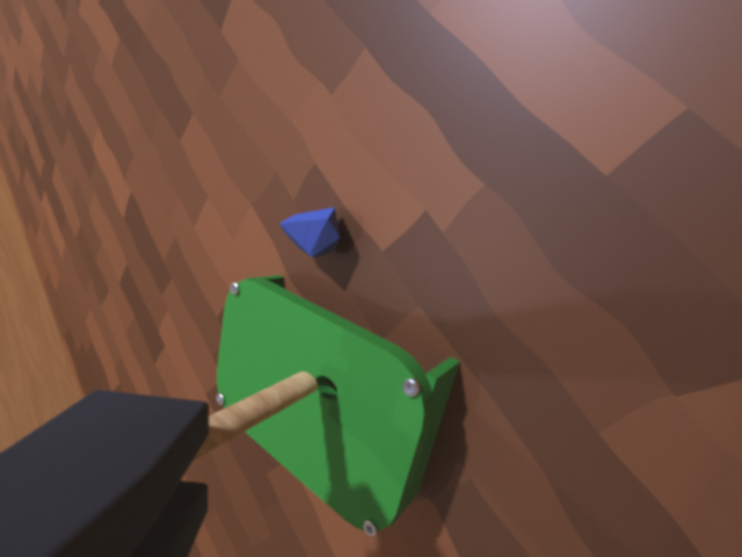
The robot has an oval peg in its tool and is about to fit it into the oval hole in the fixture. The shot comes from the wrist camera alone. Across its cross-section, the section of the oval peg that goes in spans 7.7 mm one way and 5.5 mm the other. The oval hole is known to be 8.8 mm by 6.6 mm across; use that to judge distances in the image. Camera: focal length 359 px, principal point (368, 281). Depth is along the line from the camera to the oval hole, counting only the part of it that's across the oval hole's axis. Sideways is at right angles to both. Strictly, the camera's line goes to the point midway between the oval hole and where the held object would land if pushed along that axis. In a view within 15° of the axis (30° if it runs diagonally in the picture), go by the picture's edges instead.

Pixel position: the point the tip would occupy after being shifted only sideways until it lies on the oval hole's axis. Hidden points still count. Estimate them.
(308, 397)

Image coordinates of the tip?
(307, 381)

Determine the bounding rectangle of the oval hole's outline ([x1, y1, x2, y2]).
[314, 376, 336, 400]

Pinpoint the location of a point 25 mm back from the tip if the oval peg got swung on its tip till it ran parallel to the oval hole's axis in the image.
(227, 417)

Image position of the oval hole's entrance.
(325, 388)

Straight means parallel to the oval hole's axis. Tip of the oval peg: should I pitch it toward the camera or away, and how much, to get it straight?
Away, 2°

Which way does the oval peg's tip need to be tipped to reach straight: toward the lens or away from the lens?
Away from the lens, by 2°.

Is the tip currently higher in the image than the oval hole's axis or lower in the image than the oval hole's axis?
higher

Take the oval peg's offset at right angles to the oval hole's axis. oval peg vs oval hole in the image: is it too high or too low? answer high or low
high

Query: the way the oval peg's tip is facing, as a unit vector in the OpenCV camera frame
[0.58, -0.15, 0.80]

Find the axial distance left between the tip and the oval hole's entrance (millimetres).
7 mm

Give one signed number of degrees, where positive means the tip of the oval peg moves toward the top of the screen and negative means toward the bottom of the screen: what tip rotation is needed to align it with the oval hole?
-3

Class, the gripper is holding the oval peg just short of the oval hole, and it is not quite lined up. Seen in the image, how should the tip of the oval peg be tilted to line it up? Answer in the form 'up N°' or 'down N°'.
down 3°

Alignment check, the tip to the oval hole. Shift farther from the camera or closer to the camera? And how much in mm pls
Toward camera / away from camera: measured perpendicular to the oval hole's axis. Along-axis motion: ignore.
farther, 2 mm

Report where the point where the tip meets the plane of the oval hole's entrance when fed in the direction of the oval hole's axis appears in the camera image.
(325, 373)

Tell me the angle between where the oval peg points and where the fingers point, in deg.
36 deg
